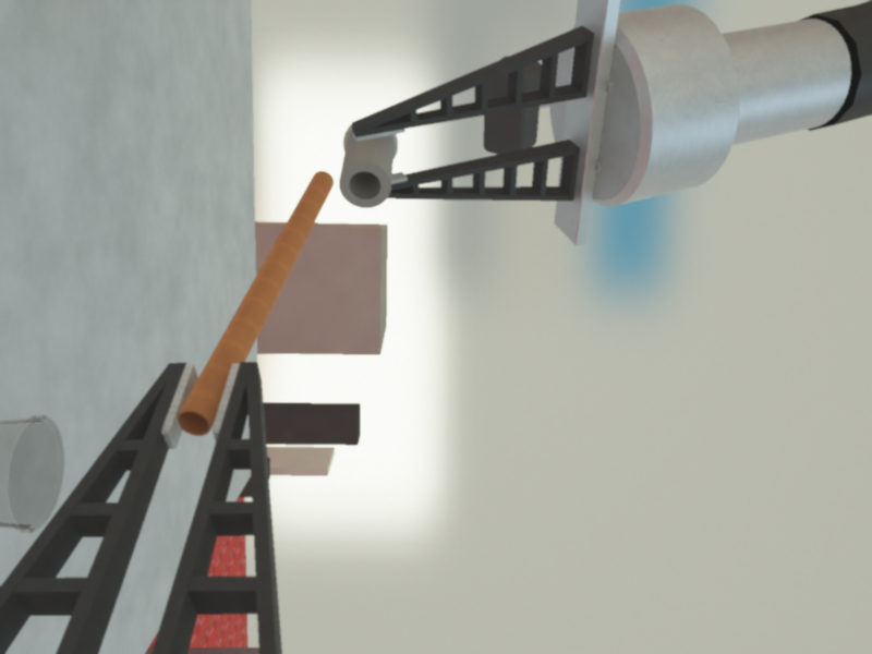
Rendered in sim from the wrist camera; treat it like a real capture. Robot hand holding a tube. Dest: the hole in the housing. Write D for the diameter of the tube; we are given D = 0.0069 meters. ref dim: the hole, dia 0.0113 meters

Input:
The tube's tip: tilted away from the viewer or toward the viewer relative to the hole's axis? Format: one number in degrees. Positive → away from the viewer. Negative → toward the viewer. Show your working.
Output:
Tip at (323, 180)
50 mm back along its center line: (277, 267)
If it were straight, that would be at (301, 277)
The difference has a component of 4.3 px toward the viewer
At about 3.13 px/mm, that's 4.3 / 3.13 = 1.4 mm
Its tail end leans asin(1.4 / 50) = 2° that way, so its tip points away from the viewer
=> 2

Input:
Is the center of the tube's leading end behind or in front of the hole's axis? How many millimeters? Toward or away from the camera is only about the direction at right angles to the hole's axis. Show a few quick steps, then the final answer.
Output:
Tip at (323, 180), hole at (364, 185)
Gap along the axis ≈ 29.8 mm
Pushed straight in, it lands at (333, 137)
Its miss has a component of 40.5 px toward the viewer
Scale that way ≈ 2.58 px/mm
Offset = 40.5 / 2.58 = 15.7 mm
=> In front, 15.7 mm

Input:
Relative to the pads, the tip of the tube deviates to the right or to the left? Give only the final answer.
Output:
Right

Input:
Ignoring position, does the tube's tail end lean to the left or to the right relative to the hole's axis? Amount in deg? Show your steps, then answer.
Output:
Tip at (323, 180)
50 mm back along its center line: (277, 267)
If it were straight, that would be at (301, 277)
The difference has a component of 25.3 px to the left
At about 4.0 px/mm, that's 25.3 / 4.0 = 6.3 mm
Its tail end leans asin(6.3 / 50) = 7° that way, so its tip points to the right
=> Left, 7°

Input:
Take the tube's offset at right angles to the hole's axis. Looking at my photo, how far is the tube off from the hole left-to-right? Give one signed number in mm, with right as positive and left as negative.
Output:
-13.7 mm

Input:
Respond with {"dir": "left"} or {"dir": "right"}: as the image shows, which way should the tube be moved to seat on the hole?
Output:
{"dir": "right"}
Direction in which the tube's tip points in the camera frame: [0.12, -0.59, 0.80]
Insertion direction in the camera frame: [0.00, -0.64, 0.77]
